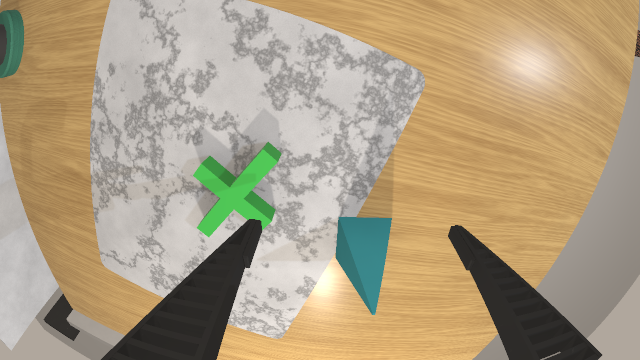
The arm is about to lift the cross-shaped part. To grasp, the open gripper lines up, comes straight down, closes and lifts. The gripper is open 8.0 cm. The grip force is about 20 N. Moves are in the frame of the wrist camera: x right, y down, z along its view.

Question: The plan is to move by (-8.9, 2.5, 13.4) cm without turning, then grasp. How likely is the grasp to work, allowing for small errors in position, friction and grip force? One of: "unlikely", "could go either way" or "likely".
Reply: unlikely

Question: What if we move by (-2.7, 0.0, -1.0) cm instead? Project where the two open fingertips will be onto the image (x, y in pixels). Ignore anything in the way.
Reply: (192, 226) and (396, 238)

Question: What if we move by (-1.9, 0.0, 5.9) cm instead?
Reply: (251, 209) and (378, 215)

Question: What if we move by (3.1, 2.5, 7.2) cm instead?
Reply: (330, 243) and (441, 244)

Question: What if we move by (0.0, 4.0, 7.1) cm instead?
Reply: (285, 265) and (399, 268)
